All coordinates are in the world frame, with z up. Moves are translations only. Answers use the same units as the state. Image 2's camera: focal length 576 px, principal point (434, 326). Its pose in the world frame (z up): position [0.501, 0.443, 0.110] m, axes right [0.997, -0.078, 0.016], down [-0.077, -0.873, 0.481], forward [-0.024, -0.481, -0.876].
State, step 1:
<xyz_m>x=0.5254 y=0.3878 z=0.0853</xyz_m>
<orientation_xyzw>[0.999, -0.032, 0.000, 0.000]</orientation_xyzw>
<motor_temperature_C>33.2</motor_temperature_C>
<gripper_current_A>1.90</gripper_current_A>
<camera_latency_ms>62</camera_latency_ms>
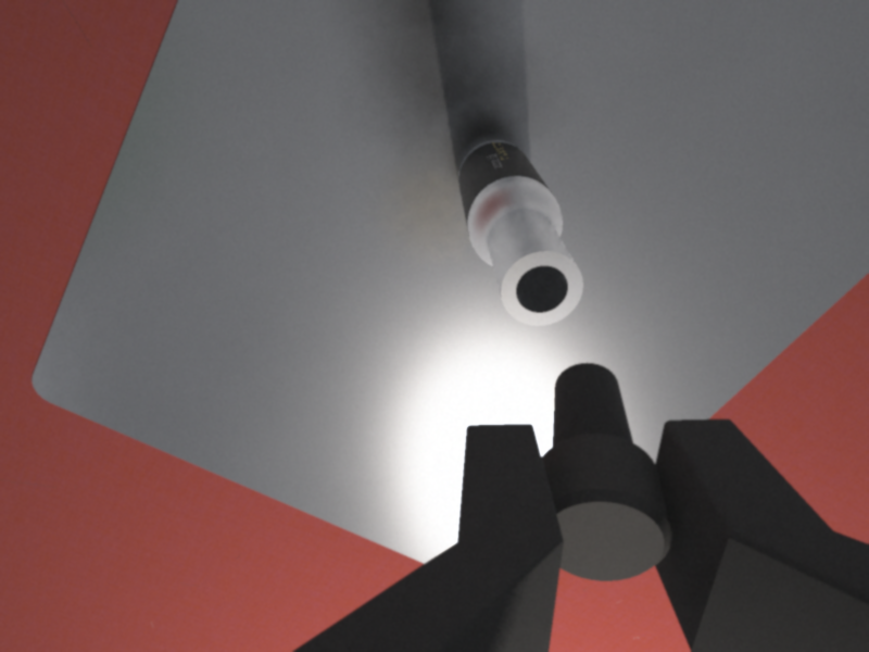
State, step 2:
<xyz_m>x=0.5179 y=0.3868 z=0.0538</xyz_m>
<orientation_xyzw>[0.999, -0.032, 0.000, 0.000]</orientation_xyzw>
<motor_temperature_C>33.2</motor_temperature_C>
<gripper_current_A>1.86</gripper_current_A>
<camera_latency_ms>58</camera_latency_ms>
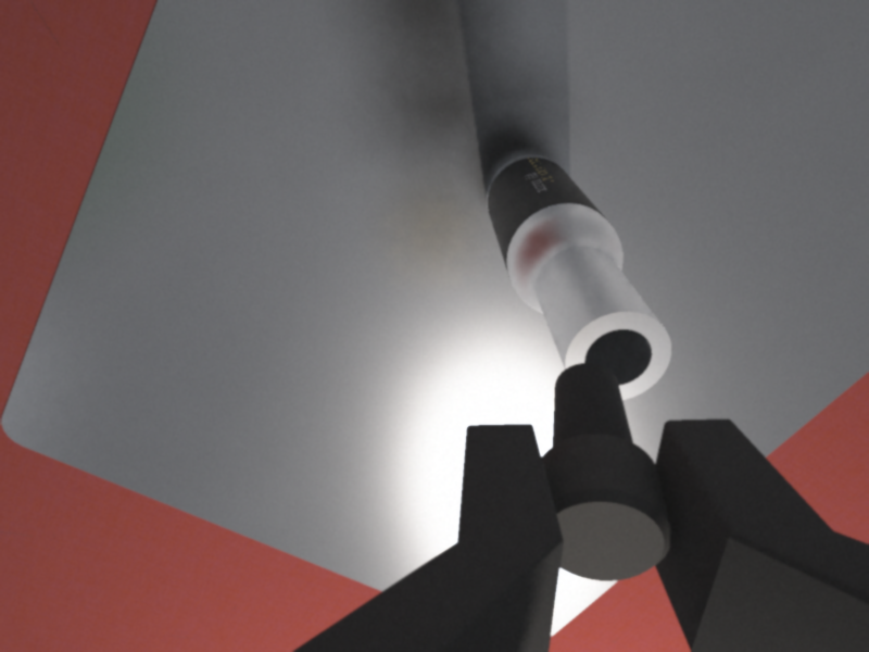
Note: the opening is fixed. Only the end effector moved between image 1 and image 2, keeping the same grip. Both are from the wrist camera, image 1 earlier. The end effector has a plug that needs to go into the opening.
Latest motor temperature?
33.2 C

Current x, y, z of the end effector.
x=0.5179 y=0.3868 z=0.0538
